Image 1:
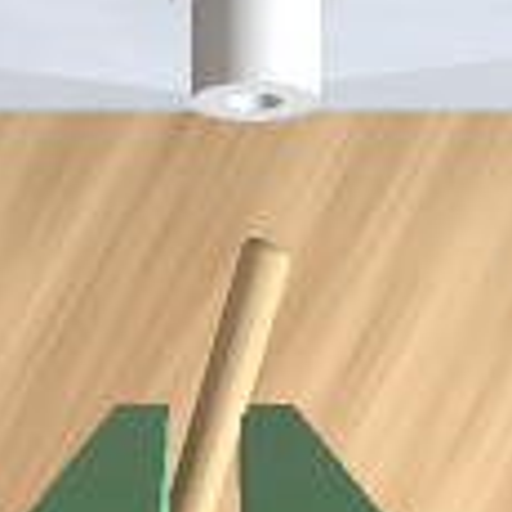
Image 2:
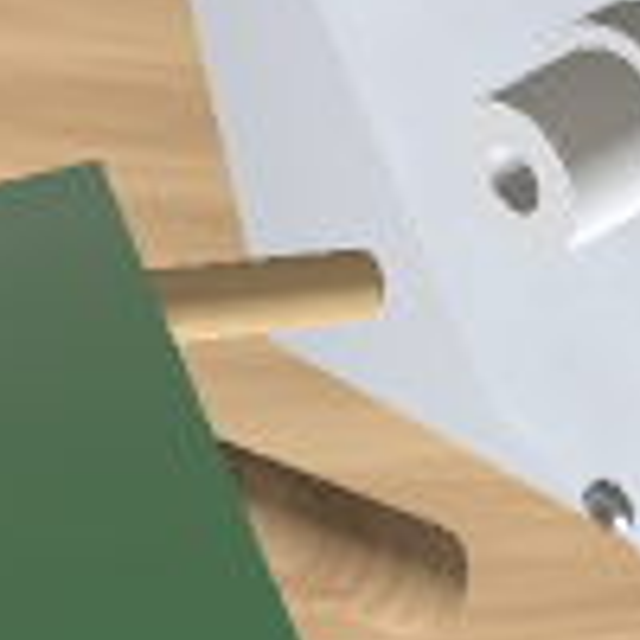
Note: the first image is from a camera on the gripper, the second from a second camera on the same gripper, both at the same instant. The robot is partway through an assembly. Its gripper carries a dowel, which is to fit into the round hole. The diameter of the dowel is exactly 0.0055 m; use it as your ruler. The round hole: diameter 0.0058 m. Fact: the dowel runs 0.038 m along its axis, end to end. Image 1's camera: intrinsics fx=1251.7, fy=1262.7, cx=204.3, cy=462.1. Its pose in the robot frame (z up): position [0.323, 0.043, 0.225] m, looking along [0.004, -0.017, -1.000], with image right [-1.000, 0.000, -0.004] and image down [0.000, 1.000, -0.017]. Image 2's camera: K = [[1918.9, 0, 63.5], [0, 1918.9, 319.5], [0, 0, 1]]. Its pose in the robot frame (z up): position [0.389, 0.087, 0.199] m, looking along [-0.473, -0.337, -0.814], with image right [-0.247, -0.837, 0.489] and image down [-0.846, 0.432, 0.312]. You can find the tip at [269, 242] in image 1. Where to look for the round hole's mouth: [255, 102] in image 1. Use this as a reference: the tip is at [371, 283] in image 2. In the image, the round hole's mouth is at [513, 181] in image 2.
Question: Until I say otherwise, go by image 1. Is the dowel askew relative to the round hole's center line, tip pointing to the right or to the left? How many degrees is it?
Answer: right, 17°

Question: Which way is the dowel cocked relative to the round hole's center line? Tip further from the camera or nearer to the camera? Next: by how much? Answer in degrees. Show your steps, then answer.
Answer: If it were straight, the dowel would be seen about 79° from end-on
It's seen about 90° from end-on
Its rear end leans 90 - 79 = 11° further from the camera, so its tip points nearer to the camera
Final answer: nearer, 11°

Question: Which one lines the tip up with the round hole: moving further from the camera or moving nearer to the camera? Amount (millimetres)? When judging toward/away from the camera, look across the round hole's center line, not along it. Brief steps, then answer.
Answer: Image 1: tip at [269, 242], round hole at [255, 102]
Image 2: tip at [371, 283], round hole at [513, 181]
Let g be the gap along the axis, d the offset away from image 1's camera, and s the offset to the right in image 1
s ≈ 1.6 mm
In image 1 it looks 14.2 mm out along the axis: 0.96 g + 0.29 d = 14.2
In image 2 it looks 1.7 mm across the axis (down is positive): -0.51 d + 0.86 s = 1.7
Solving: g = 15.0 mm, d = -0.6 mm
Final answer: further, 0.6 mm

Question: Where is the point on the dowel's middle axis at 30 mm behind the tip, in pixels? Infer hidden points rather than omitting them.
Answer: [190, 508]

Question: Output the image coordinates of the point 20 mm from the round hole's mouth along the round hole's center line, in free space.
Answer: [255, 289]

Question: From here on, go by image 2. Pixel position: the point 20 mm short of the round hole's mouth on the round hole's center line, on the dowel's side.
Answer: [310, 290]

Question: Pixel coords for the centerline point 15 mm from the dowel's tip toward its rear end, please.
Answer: [186, 303]

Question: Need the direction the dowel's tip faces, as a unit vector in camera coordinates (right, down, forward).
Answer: [0.95, -0.10, 0.29]

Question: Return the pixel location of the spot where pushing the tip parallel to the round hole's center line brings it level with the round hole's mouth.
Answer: [523, 200]

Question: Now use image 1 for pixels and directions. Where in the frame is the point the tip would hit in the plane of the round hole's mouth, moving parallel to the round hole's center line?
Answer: [269, 99]

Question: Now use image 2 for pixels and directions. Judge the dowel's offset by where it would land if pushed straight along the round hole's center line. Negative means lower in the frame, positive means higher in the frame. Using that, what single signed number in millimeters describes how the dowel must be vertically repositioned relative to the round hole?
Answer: +1.7 mm

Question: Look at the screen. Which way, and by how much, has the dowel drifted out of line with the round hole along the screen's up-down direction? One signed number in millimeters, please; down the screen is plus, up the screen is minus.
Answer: +1.7 mm
